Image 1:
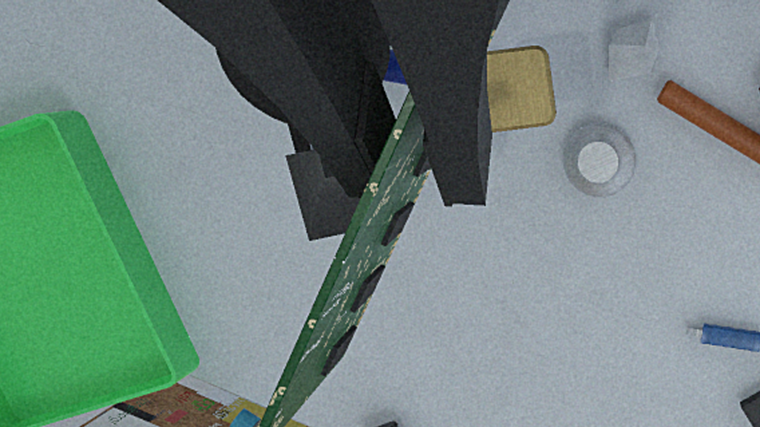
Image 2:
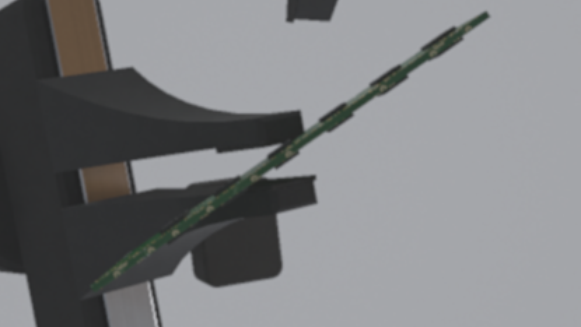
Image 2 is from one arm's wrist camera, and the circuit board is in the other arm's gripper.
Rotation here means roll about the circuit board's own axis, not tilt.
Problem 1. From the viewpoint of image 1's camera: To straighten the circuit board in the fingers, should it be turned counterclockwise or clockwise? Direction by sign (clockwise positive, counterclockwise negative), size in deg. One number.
-24
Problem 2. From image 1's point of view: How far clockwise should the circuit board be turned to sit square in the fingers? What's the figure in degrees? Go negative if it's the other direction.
-24
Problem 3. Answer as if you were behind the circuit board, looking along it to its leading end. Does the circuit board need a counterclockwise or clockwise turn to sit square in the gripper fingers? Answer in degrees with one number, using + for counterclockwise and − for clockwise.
24
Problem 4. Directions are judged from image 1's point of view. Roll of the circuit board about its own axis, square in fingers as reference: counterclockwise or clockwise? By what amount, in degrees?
Clockwise, 24°
